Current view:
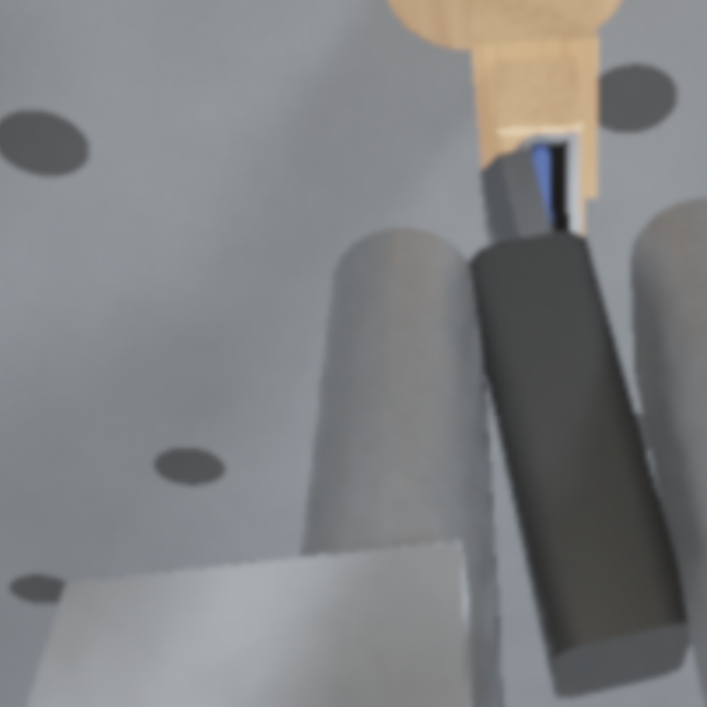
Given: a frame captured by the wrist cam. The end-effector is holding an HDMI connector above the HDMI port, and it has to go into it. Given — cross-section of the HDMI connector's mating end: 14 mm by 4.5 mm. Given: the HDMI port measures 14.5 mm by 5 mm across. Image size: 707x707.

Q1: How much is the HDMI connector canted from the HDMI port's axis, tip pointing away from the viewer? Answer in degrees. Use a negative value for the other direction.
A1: -12

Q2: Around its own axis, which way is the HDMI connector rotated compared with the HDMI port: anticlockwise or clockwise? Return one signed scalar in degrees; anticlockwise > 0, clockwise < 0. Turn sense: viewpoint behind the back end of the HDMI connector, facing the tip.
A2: 1

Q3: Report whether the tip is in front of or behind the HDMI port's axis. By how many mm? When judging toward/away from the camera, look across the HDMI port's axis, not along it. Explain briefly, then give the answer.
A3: Tip at (507, 195), HDMI port at (543, 197)
Gap along the axis ≈ 4.4 mm
Pushed straight in, it lands at (505, 160)
Its miss has a component of 39.2 px toward the viewer
Scale that way ≈ 7.63 px/mm
Offset = 39.2 / 7.63 = 5.1 mm
Answer: In front, 5.1 mm
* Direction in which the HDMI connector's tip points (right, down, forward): [-0.21, -0.81, 0.54]
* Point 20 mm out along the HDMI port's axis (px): (555, 370)
